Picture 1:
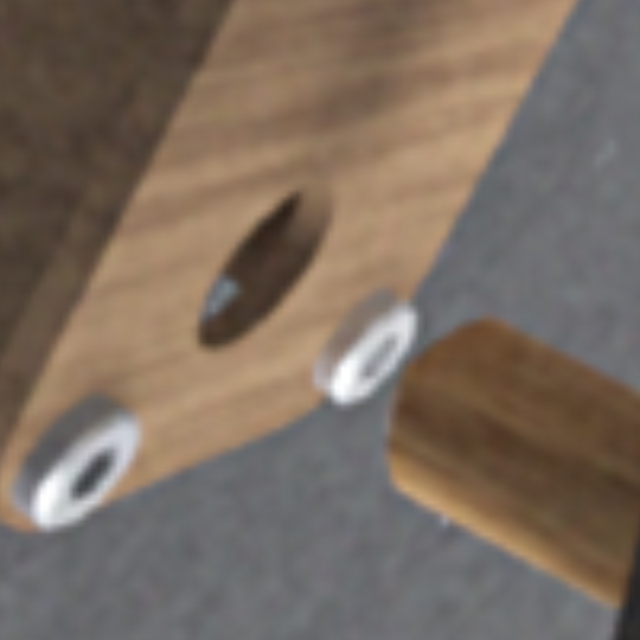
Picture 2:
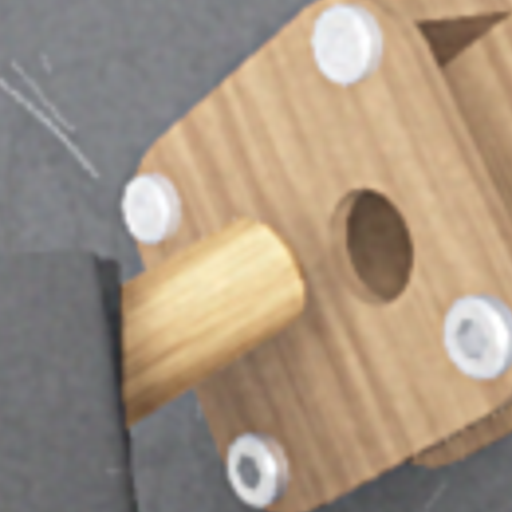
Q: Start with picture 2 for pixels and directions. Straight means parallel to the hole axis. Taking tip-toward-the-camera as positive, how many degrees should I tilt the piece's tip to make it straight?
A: -10 degrees
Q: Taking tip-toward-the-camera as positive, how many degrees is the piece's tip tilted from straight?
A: 10 degrees
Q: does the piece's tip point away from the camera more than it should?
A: no
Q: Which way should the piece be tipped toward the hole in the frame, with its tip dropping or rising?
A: dropping
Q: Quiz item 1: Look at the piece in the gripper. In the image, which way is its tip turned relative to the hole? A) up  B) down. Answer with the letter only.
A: A
